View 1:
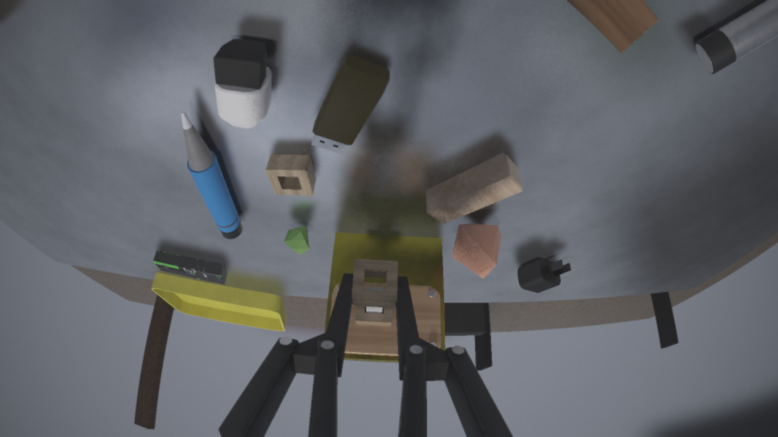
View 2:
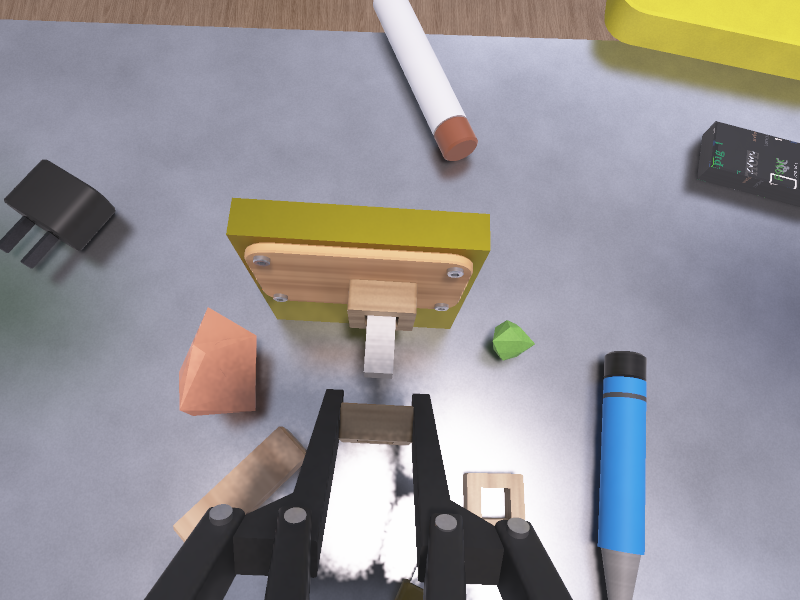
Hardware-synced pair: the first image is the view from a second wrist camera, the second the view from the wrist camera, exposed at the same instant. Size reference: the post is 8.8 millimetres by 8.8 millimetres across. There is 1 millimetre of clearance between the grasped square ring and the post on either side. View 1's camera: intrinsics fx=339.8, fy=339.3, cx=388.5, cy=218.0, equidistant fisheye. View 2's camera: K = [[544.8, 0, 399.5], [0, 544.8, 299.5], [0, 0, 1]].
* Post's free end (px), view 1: (375, 294)
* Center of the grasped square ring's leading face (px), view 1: (374, 287)
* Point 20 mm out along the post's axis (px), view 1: (375, 281)
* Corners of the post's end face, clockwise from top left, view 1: (367, 286), (383, 287), (383, 303), (366, 302)
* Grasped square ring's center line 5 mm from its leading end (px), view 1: (375, 283)
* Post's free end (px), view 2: (378, 375)
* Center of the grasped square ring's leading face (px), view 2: (377, 408)
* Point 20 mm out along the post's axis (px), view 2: (374, 442)
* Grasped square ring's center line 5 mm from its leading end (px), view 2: (376, 425)
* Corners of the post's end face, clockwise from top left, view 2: (363, 372), (393, 373), (392, 378), (364, 377)
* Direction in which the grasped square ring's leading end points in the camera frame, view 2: [0.05, -0.95, 0.31]
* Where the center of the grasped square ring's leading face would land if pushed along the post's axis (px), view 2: (379, 376)
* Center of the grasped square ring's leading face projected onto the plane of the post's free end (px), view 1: (374, 293)
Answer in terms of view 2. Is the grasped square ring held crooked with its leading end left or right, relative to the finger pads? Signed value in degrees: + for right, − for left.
0
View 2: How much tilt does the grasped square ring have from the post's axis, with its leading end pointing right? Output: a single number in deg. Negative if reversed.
0
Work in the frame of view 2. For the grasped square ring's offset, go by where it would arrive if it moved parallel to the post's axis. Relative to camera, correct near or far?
Near
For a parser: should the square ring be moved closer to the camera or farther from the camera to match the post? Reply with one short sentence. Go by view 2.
It should be moved closer to the camera.
